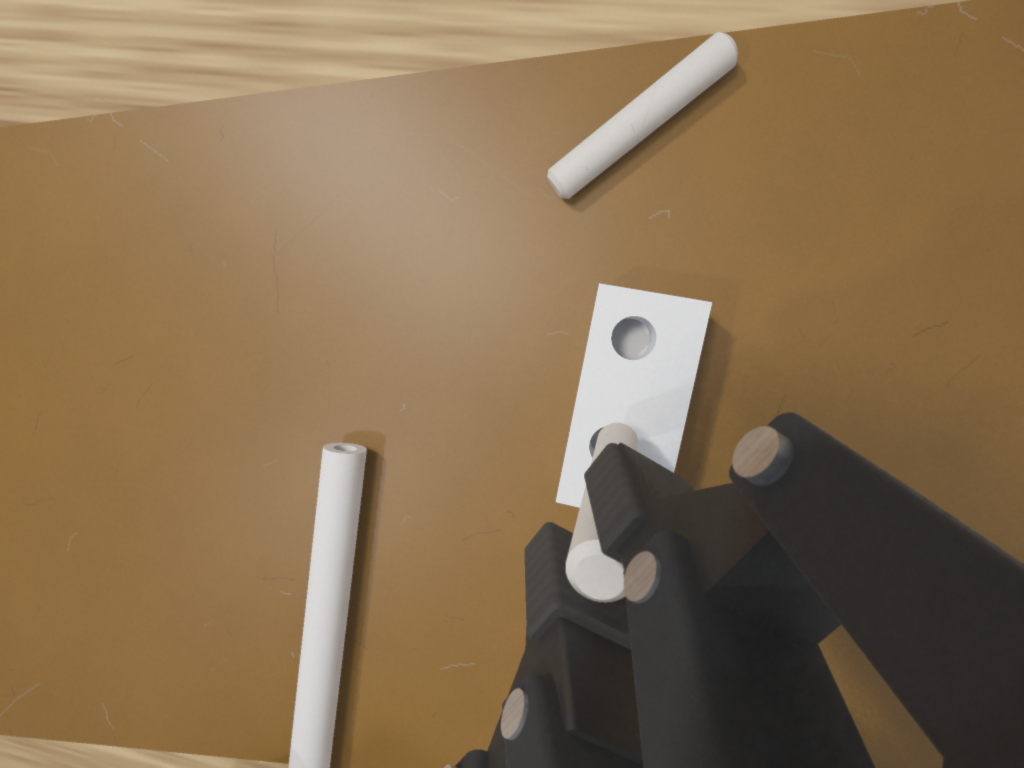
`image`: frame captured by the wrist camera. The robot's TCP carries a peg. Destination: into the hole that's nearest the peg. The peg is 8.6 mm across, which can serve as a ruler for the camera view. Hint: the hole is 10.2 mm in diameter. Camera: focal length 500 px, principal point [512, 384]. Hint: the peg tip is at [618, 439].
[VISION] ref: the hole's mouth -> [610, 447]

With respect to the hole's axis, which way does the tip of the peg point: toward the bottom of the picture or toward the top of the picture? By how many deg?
9° up

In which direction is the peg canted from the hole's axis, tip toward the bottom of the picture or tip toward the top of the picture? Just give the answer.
up

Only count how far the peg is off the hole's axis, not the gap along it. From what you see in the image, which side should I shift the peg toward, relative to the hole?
The left

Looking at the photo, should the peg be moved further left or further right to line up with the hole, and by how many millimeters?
Further left, 1.1 mm

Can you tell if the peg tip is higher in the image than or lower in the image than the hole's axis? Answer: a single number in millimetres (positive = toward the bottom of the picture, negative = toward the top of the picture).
-3.4

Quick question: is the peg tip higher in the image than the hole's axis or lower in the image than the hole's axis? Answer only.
higher
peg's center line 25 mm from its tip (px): [611, 488]
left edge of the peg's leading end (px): [603, 438]
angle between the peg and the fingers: 16°
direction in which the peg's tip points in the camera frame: [0.24, -0.23, 0.94]
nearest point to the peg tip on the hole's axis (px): [612, 455]
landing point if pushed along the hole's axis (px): [616, 432]
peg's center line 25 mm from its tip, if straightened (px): [626, 467]
